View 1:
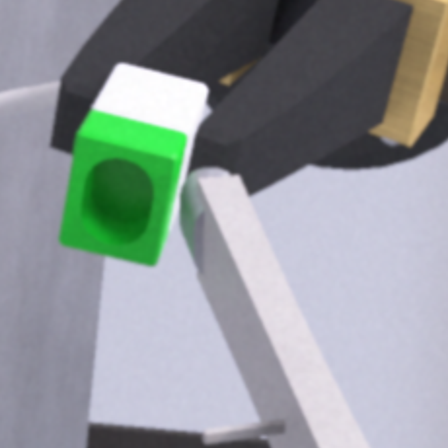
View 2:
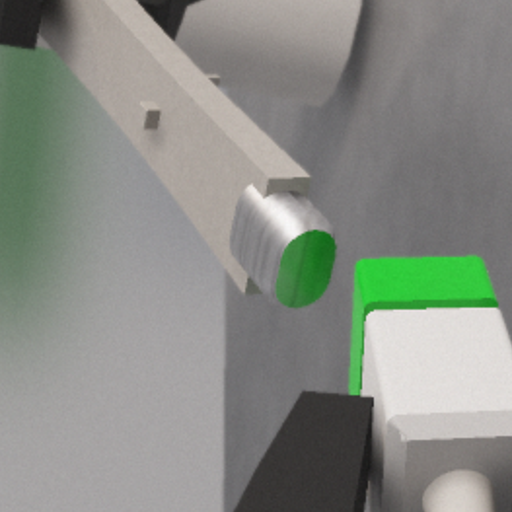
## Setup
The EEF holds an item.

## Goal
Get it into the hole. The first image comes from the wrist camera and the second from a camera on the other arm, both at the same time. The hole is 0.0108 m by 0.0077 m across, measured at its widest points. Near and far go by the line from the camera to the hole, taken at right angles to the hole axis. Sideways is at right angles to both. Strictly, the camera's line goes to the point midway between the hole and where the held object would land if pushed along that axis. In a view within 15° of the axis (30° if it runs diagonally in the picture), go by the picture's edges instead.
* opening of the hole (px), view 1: (117, 202)
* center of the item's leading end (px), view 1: (205, 200)
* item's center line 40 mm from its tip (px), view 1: (299, 409)
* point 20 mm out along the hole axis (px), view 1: (79, 283)
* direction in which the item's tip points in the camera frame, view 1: [-0.33, -0.51, 0.79]
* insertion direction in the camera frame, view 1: [0.01, -0.46, 0.89]
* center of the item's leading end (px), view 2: (305, 269)
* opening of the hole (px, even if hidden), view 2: (415, 324)
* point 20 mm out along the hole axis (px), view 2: (387, 213)
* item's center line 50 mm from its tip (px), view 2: (117, 52)
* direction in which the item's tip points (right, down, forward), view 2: [0.51, 0.44, -0.74]
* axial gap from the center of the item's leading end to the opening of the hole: 2.9 mm
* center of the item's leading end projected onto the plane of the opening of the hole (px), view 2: (308, 287)
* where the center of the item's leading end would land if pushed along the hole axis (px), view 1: (209, 189)

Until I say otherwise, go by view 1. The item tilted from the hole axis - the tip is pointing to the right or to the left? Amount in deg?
left, 20.0°

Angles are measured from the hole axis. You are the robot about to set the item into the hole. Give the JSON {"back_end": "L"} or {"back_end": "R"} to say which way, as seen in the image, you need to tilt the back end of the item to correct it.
{"back_end": "L"}

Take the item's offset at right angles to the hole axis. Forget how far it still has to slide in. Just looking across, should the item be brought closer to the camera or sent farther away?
farther away

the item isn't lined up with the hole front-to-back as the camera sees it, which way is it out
forward, toward the camera

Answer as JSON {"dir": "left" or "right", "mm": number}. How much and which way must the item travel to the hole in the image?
{"dir": "left", "mm": 8.8}

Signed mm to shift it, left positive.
8.8 mm

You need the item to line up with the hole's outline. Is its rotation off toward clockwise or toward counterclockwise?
It's off toward counterclockwise.
